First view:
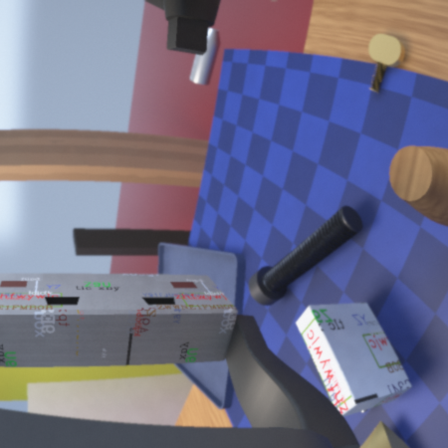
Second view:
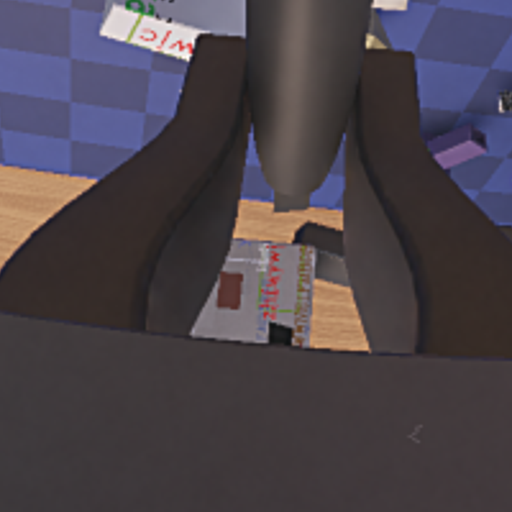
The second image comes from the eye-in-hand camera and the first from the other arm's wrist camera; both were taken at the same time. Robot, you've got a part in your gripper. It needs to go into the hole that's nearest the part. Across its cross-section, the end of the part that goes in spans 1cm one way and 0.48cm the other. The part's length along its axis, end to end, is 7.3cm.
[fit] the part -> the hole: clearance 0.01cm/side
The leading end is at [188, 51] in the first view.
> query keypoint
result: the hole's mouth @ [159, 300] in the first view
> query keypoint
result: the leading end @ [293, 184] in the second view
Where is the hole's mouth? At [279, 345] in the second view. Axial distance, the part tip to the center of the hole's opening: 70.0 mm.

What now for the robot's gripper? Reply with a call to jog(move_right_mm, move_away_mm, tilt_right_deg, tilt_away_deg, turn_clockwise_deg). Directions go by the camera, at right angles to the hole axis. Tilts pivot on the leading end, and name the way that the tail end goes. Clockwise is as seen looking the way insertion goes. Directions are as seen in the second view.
jog(0.0, 0.0, 0, 0, 0)
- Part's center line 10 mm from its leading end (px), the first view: [190, 15]
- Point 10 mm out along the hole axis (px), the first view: [164, 269]
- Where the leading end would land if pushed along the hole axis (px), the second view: [279, 345]
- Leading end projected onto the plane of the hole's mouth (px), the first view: [159, 300]
